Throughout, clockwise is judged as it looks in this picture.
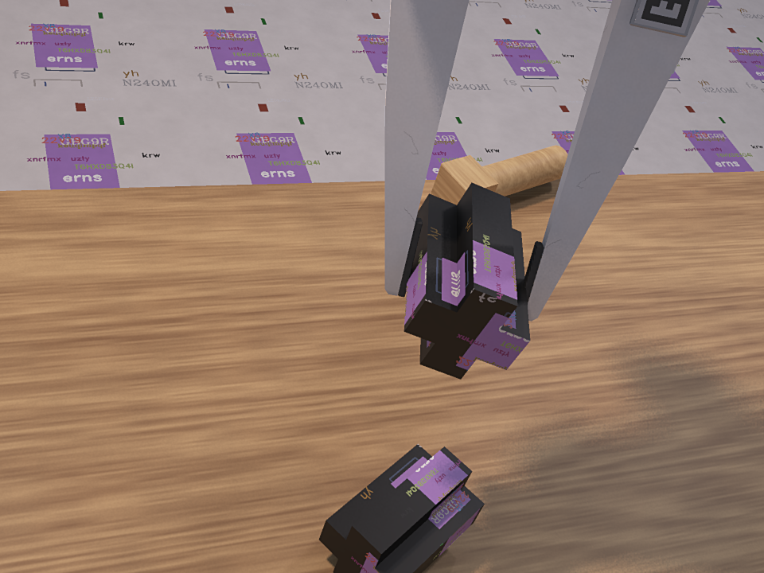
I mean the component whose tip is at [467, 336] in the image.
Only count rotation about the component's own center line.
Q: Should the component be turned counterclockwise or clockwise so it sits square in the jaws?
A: Counterclockwise
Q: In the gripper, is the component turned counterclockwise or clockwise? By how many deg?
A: 13° clockwise
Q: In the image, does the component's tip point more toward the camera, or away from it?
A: Toward
